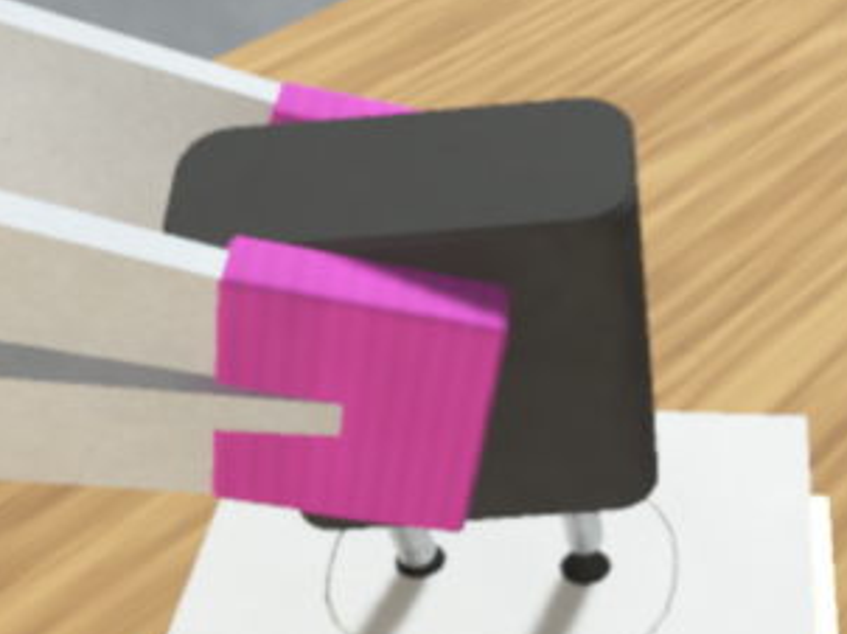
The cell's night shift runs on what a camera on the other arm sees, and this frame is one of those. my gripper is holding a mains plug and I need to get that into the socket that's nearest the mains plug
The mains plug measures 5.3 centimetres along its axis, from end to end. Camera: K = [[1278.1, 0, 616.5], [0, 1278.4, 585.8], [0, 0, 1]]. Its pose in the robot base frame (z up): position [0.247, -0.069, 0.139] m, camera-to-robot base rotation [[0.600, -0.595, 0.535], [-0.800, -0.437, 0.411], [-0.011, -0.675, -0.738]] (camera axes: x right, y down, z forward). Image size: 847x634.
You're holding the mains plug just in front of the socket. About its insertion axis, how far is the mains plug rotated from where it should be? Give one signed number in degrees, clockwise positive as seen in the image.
-5°
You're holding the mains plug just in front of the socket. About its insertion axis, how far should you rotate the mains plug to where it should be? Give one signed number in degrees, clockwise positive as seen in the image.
+5°
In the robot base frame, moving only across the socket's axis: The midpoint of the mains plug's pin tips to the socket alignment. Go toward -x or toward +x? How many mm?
0 mm
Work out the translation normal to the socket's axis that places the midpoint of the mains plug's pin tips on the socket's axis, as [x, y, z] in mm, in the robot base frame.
[0.0, 0.0, 0.0]
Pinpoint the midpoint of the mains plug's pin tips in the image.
(501, 546)
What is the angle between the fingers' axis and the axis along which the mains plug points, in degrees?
72
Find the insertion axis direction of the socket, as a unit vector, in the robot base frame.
[0.00, 0.00, -1.00]
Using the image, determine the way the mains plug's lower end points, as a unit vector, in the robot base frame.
[0.19, 0.06, -0.98]
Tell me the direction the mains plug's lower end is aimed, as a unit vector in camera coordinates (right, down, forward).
[0.07, 0.52, 0.85]
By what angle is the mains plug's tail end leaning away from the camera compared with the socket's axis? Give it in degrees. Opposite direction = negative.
-10
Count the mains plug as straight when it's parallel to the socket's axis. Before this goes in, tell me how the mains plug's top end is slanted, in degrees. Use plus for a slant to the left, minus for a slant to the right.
+5°
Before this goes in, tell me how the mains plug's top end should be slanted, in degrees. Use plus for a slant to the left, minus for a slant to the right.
-5°
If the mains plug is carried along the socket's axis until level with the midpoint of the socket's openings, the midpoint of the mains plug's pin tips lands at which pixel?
(503, 563)
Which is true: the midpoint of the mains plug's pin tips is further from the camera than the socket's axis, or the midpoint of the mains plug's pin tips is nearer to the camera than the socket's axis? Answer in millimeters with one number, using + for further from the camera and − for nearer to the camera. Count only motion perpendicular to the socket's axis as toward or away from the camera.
0
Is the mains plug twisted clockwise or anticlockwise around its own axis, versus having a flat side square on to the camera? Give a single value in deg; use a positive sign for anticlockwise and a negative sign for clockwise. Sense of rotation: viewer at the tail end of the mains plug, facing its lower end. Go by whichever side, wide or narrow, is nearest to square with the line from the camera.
-13
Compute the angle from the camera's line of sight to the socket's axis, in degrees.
44
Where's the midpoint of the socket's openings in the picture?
(502, 563)
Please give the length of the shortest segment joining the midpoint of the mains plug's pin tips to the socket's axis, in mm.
0
